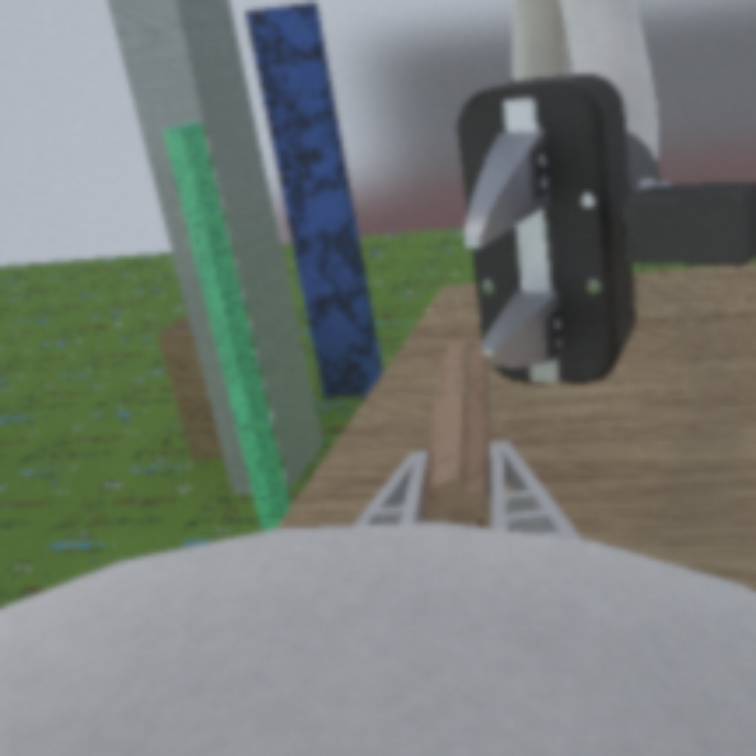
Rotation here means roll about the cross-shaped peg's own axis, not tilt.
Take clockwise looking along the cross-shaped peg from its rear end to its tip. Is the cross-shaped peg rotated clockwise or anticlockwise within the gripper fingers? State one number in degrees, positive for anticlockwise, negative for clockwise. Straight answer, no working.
13
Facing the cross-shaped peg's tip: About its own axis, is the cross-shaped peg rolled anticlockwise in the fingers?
no
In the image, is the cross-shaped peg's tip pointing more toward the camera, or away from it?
away
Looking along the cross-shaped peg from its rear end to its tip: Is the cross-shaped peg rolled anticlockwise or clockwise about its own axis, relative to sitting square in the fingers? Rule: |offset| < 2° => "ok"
anticlockwise
